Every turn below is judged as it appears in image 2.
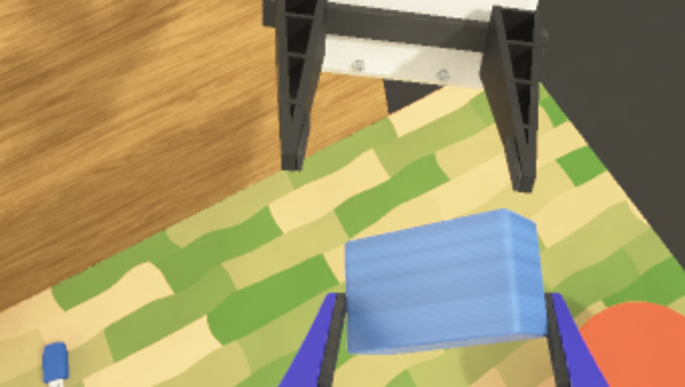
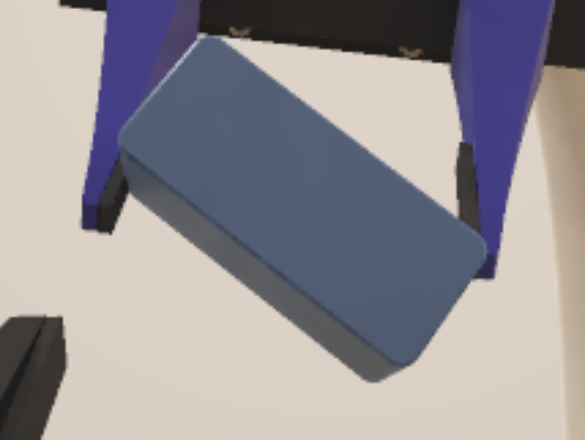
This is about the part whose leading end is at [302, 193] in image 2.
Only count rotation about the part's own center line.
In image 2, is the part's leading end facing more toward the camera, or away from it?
toward
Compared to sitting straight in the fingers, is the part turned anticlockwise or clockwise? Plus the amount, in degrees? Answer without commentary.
30.0° clockwise
